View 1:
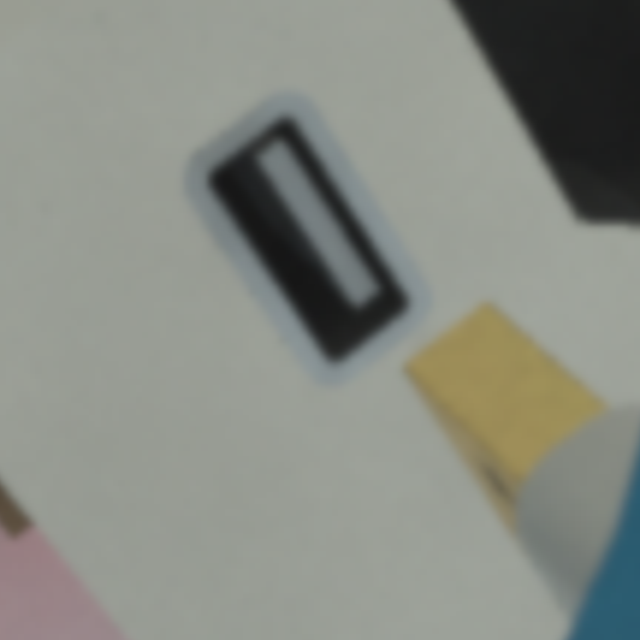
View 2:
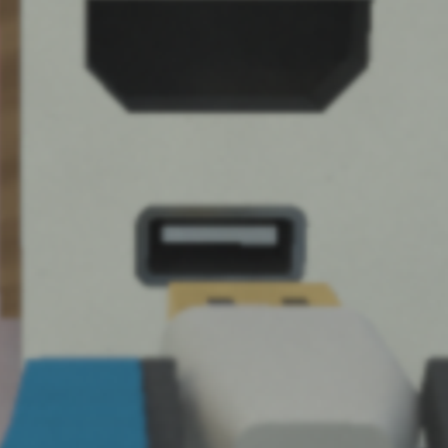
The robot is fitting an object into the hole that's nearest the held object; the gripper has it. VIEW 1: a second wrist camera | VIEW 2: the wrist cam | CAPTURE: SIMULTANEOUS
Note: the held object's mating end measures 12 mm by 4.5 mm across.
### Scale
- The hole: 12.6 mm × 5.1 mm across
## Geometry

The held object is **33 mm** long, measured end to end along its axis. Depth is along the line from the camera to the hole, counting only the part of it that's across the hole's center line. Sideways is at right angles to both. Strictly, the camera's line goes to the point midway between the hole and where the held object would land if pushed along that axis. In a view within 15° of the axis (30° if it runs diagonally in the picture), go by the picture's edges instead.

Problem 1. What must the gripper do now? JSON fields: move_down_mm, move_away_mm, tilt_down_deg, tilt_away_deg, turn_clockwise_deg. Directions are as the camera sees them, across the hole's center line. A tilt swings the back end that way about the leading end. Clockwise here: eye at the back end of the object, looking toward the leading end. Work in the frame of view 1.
{"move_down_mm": -0.1, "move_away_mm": 0.0, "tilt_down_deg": 0, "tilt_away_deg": 0, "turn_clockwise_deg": 0}
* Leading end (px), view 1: [507, 432]
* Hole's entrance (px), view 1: [310, 243]
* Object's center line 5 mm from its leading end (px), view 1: [561, 483]
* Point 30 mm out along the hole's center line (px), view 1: [606, 523]
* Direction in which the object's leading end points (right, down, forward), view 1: [-0.42, -0.49, 0.76]
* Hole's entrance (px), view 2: [220, 246]
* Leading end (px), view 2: [247, 311]
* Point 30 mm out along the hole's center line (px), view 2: [261, 342]
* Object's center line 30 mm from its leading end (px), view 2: [304, 444]
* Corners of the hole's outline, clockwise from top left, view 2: [148, 217], [294, 217], [292, 275], [146, 275]
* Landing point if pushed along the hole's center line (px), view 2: [220, 247]
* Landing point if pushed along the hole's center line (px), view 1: [309, 244]
